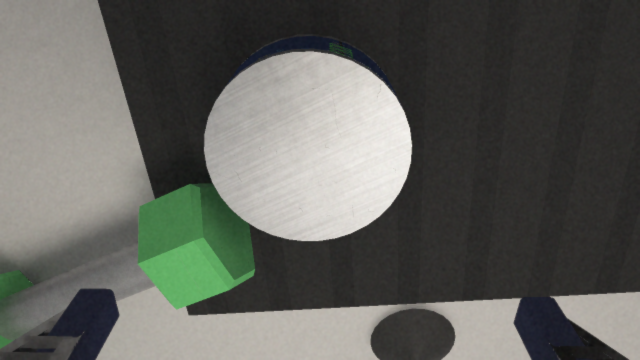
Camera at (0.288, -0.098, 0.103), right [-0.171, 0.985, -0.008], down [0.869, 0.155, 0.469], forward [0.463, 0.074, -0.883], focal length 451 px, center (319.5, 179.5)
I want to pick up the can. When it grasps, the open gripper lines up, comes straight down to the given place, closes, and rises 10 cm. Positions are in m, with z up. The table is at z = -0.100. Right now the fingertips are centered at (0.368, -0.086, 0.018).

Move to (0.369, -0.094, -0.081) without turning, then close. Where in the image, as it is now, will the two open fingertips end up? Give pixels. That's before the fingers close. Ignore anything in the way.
(187, 144) and (412, 148)

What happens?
It's held firmly, and lifts cleanly.
